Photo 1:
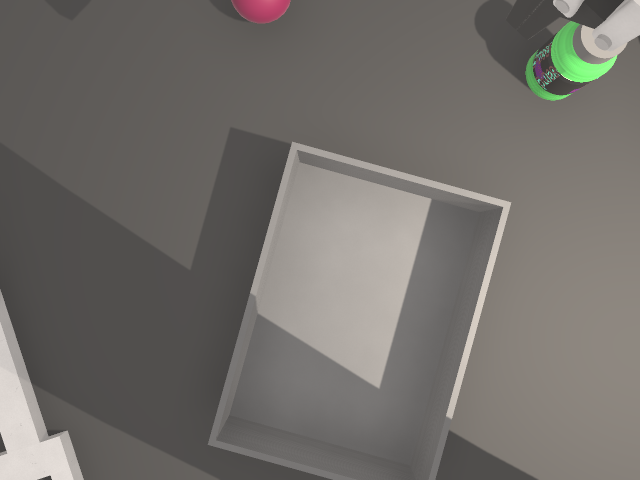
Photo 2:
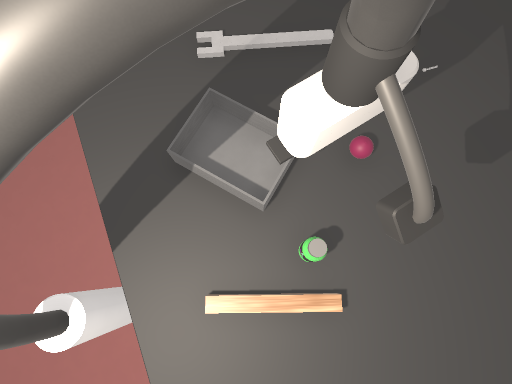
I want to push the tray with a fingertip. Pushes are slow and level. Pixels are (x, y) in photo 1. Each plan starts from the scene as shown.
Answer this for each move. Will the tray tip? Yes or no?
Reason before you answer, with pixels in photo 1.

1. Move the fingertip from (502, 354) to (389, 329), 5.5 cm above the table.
Center of mass: (356, 316)
The push is 5.5 cm up, and the edge of the base is 7.0 cm past the center of mass.
Tipping takes table friction over about 1.3, and most tables have less.
Answer: No

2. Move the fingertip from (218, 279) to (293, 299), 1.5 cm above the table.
Center of mass: (356, 316)
The push is 1.5 cm up, and the edge of the base is 7.0 cm past the center of mass.
Tipping takes table friction over about 4.7, and most tables have less.
Answer: No

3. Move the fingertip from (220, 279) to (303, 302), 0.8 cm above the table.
Center of mass: (356, 316)
The push is 0.8 cm up, and the edge of the base is 7.0 cm past the center of mass.
Tipping takes table friction over about 8.8, and most tables have less.
Answer: No

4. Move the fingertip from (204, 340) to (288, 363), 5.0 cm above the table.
Center of mass: (356, 316)
The push is 5.0 cm up, and the edge of the base is 7.5 cm past the center of mass.
Tipping takes table friction over about 1.5, and most tables have less.
Answer: No

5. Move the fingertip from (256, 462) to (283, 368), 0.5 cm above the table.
Center of mass: (356, 316)
The push is 0.5 cm up, and the edge of the base is 10.0 cm past the center of mass.
Tipping takes table friction over about 20.0, and most tables have less.
Answer: No
